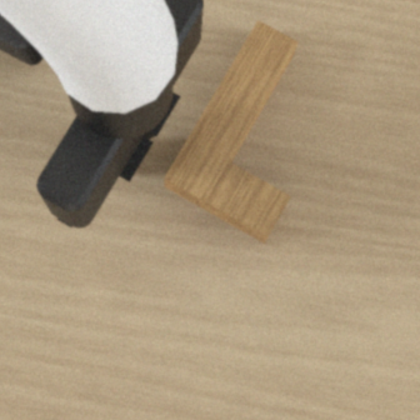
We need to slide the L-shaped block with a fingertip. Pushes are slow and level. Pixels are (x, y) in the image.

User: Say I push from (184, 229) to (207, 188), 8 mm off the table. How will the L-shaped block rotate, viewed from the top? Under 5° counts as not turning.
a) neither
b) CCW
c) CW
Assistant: a
